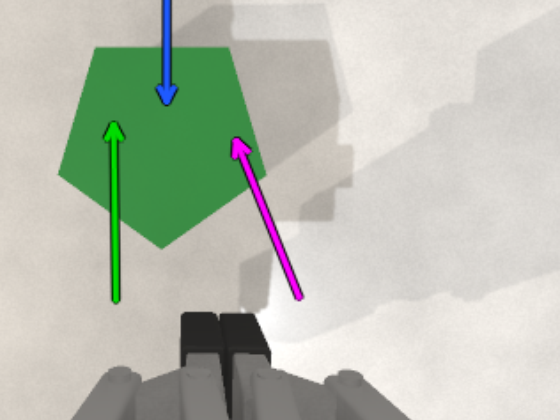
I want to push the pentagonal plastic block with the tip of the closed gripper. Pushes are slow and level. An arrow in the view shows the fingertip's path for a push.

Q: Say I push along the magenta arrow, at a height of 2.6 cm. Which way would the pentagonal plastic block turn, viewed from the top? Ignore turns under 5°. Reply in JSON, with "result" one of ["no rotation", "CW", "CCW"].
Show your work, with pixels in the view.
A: The push goes from (299, 297) to (236, 140).
In the view, it goes mostly up.
The center of mass is at (164, 142).
The push's line passes right of the center of mass.
Pushing up, right of the center of mass, turns it counterclockwise.
Answer: {"result": "CCW"}
